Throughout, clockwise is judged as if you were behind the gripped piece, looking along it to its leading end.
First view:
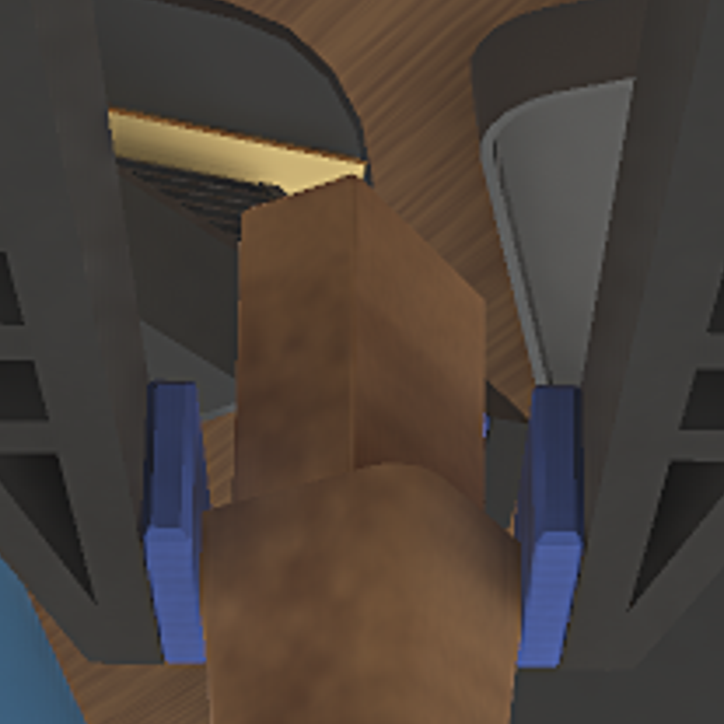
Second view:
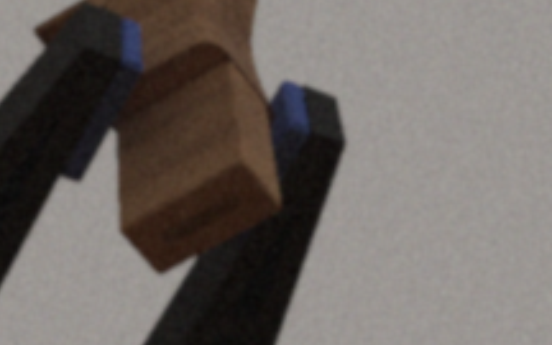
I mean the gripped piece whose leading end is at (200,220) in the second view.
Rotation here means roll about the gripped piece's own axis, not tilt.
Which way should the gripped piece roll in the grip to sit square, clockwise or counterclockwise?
clockwise
